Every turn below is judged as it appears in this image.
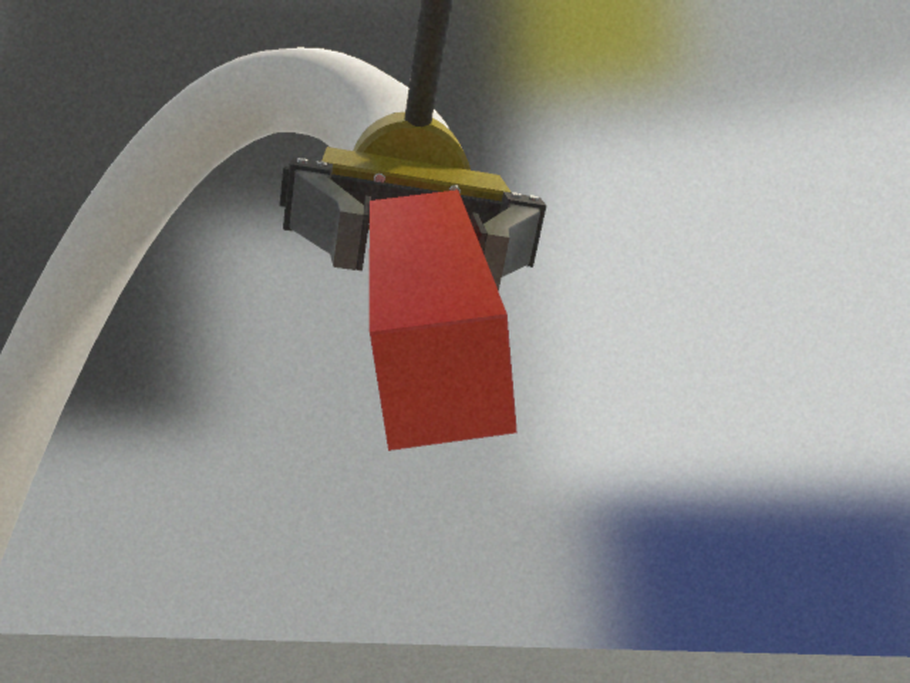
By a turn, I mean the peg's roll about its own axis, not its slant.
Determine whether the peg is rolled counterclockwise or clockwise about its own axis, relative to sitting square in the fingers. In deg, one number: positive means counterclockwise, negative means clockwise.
16.2
